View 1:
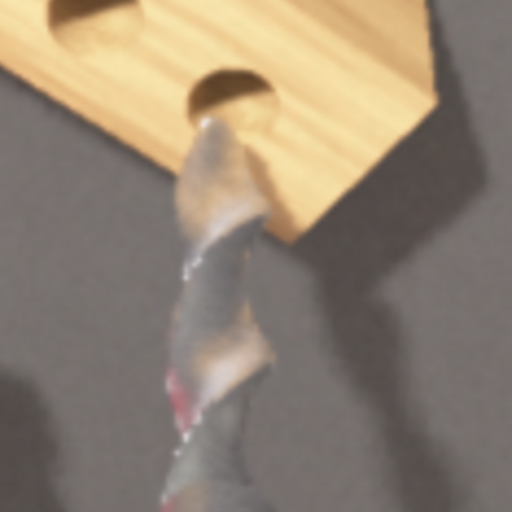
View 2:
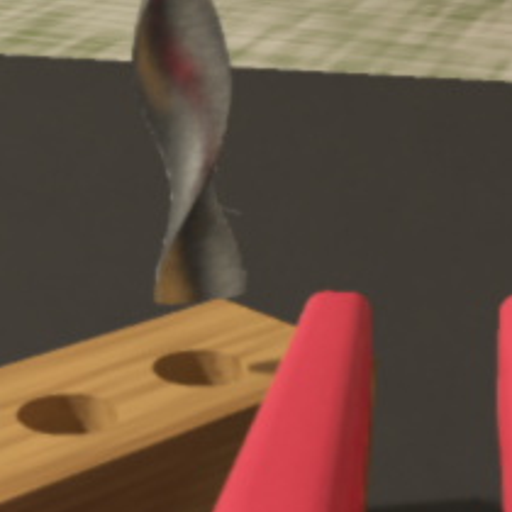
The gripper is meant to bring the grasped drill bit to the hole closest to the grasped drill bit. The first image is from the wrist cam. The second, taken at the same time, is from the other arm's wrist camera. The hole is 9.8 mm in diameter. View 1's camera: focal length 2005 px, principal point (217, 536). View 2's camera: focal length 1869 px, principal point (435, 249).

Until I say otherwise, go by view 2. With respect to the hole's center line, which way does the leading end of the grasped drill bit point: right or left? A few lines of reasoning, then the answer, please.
Leading end at (201, 295)
20 mm back along its center line: (184, 101)
If it were straight, that would be at (207, 102)
The difference has a component of 23.9 px left
At about 10.38 px/mm, that's 23.9 / 10.38 = 2.3 mm
Its back end leans asin(2.3 / 20) = 7° that way, so its leading end points right
Answer: right

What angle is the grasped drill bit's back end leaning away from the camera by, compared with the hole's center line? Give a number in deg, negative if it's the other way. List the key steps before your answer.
Leading end at (201, 295)
20 mm back along its center line: (184, 101)
If it were straight, that would be at (207, 102)
The difference has a component of 0.7 px away from the camera
At about 2.6 px/mm, that's 0.7 / 2.6 = 0.3 mm
Its back end leans asin(0.3 / 20) = 1° that way, so its leading end points toward the camera
Answer: 1

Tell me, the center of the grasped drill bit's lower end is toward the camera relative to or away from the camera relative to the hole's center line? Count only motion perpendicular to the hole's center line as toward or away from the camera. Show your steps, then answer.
View 2: leading end at (201, 295), hole at (200, 368)
View 1: leading end at (224, 157), hole at (233, 107)
Let g be the gap along the axis, d the offset away from view 2's camera, and s the offset to the right in view 2
s ≈ -0.1 mm
In view 2 it looks 7.3 mm out along the axis: 0.92 g + 0.39 d = 7.3
In view 1 it looks -0.8 mm across the axis (right is positive): 0.99 d + 0.13 s = -0.8
Solving: g = 8.3 mm, d = -0.8 mm
Answer: toward

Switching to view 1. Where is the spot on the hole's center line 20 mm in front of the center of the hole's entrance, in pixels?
(232, 232)

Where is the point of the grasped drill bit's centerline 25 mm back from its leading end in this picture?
(222, 300)

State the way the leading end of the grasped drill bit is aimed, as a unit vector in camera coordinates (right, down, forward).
[0.01, -0.66, 0.75]

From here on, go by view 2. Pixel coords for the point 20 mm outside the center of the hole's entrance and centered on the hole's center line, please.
(206, 181)

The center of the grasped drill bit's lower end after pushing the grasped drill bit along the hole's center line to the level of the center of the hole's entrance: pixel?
(199, 371)

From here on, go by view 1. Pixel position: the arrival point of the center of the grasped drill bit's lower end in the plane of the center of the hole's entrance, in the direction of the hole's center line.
(224, 107)

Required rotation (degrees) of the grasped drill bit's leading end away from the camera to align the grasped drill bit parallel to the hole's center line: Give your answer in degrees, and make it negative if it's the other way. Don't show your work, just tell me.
-7

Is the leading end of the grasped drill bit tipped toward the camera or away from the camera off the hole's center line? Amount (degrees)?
away, 7°
